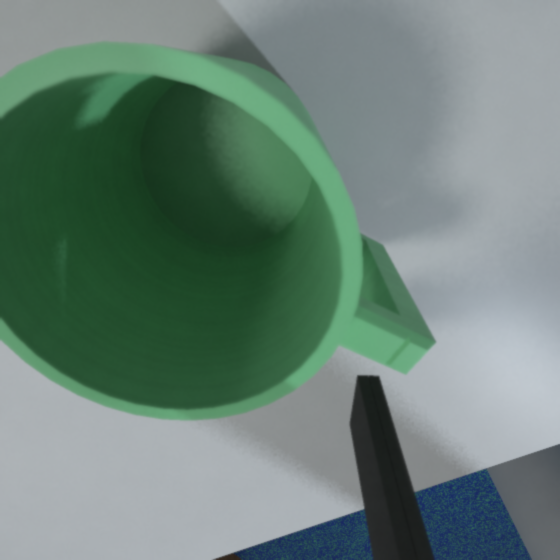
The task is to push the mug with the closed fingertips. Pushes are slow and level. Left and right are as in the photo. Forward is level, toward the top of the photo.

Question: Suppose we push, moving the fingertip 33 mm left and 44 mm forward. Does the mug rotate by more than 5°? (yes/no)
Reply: no

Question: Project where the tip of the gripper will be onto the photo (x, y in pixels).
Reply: (262, 286)

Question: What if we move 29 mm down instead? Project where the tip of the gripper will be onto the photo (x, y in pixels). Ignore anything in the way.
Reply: (350, 344)

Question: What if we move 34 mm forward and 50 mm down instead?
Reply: (350, 247)

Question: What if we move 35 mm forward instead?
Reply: (376, 313)
